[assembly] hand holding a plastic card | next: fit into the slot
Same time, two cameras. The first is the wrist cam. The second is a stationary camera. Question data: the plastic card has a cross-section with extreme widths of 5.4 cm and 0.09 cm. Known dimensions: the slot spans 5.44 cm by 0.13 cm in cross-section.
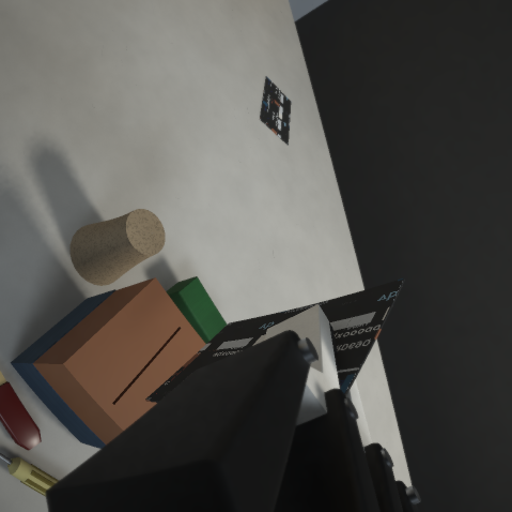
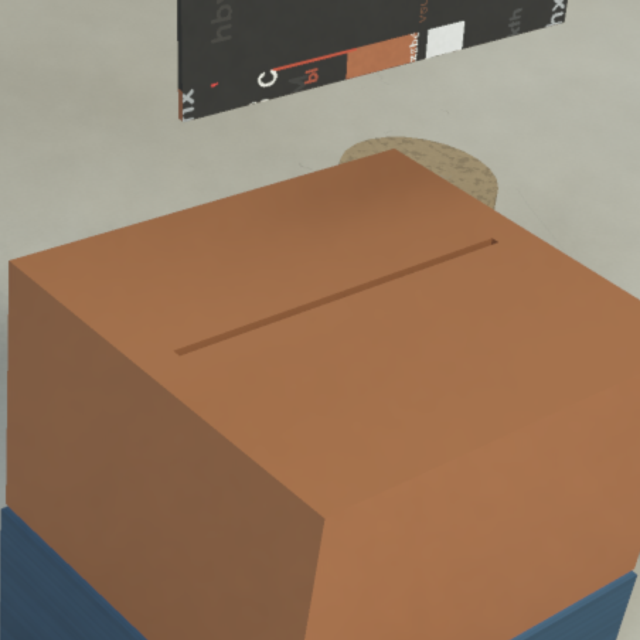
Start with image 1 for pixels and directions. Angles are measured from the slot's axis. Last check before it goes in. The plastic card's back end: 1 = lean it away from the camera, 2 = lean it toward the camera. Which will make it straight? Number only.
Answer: 1
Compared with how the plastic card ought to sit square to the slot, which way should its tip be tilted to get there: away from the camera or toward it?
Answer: Toward it
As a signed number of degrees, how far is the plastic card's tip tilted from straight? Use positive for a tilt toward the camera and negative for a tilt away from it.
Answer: -5°
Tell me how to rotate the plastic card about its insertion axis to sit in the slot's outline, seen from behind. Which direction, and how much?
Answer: Counterclockwise, 7 degrees
